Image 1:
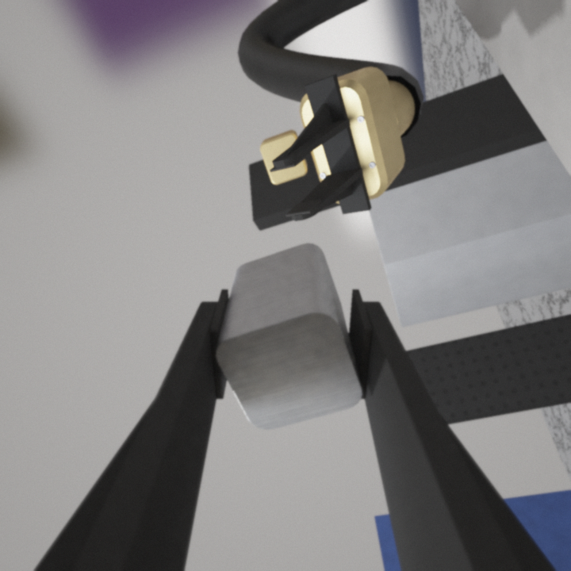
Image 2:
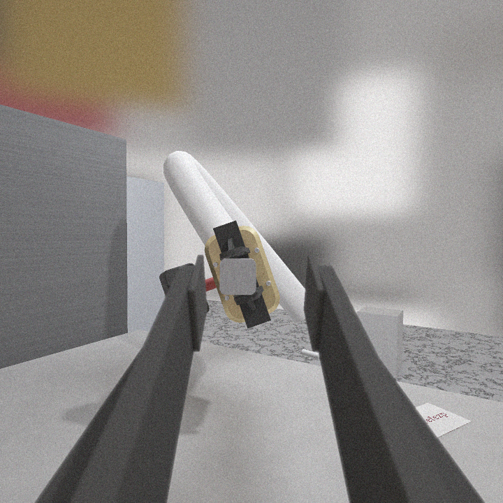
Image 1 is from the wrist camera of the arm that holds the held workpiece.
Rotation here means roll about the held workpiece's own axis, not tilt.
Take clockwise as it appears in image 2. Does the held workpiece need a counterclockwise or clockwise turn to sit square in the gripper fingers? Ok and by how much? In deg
counterclockwise, 20 deg
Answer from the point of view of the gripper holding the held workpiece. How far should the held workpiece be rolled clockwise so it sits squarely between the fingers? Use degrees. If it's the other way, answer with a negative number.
20
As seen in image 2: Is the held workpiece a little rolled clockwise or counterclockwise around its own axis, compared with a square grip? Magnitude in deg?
clockwise, 20 deg
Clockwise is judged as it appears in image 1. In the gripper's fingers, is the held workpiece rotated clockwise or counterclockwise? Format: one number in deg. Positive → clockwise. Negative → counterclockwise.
-20
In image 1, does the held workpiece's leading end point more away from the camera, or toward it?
away
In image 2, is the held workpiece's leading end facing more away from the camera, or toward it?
toward
